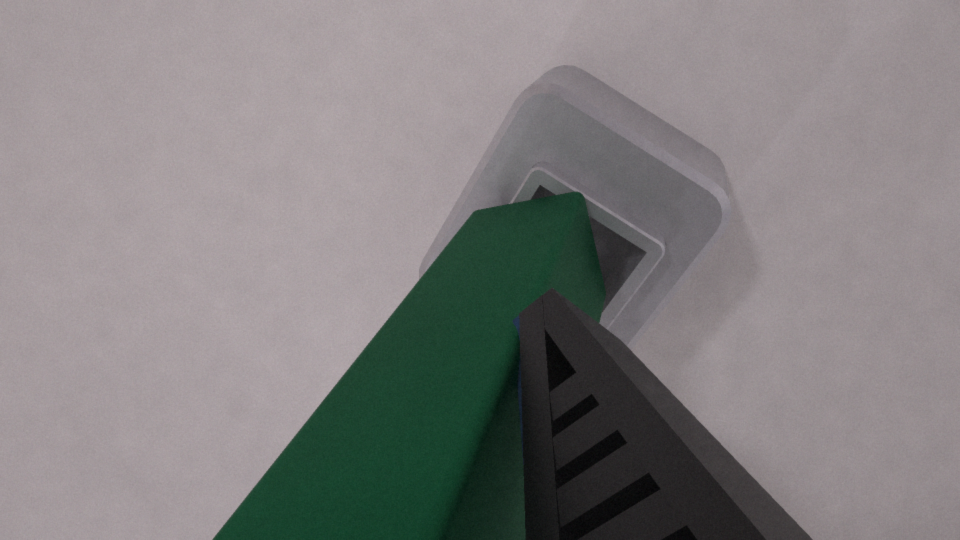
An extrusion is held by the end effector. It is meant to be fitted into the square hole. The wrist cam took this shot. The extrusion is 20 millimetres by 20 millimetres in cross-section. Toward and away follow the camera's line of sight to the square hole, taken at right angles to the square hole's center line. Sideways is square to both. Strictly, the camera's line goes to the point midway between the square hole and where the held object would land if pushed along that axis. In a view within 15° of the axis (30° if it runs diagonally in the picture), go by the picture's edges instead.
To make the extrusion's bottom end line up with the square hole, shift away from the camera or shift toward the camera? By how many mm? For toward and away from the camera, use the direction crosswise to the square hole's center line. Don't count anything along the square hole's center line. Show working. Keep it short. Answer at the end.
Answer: Tip at (538, 255), square hole at (560, 266)
Gap along the axis ≈ 0.5 mm
Pushed straight in, it lands at (538, 254)
Its miss has a component of 2.0 px toward the camera
Scale that way ≈ 5.34 px/mm
Offset = 2.0 / 5.34 = 0.4 mm
Answer: Away, 0.4 mm
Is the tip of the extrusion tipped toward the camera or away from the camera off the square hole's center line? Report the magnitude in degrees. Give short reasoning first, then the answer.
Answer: If it were straight, the extrusion would be seen about 23° from end-on
It's seen about 24° from end-on
Its back end leans 24 - 23 = 1° away from the camera, so its tip points toward the camera
Answer: Toward, 1°
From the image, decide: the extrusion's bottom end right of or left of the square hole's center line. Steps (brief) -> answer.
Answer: Tip at (538, 255), square hole at (560, 266)
Gap along the axis ≈ 0.5 mm
Pushed straight in, it lands at (538, 254)
Its miss has a component of 24.4 px left
Scale that way ≈ 5.82 px/mm
Offset = 24.4 / 5.82 = 4.2 mm
Answer: Left
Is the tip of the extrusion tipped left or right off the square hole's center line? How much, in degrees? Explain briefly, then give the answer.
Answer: Tip at (538, 255)
50 mm back along its center line: (462, 414)
If it were straight, that would be at (459, 409)
The difference has a component of 4.6 px right
At about 8.78 px/mm, that's 4.6 / 8.78 = 0.5 mm
Its back end leans asin(0.5 / 50) = 1° that way, so its tip points left
Answer: Left, 1°
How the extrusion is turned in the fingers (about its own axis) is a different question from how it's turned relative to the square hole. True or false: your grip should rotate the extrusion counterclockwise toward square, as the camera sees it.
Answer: True
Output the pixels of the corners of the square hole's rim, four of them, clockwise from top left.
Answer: (539, 184), (647, 252), (579, 343), (479, 280)
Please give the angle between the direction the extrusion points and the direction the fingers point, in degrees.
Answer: 20°
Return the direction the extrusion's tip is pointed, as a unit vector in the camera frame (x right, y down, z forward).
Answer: [0.24, -0.38, 0.89]
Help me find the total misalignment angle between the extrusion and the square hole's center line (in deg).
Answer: 1°
